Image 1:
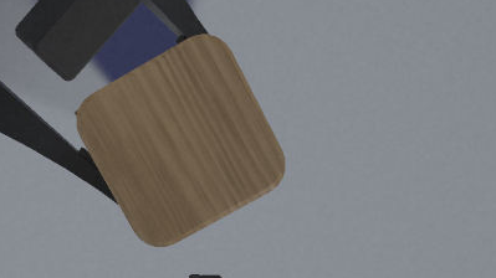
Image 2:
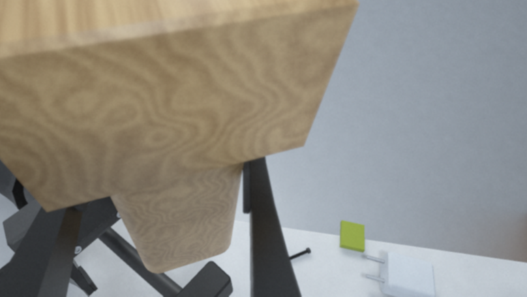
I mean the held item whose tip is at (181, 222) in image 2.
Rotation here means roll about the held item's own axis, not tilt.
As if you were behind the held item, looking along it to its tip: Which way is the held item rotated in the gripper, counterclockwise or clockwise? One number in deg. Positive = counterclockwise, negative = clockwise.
19
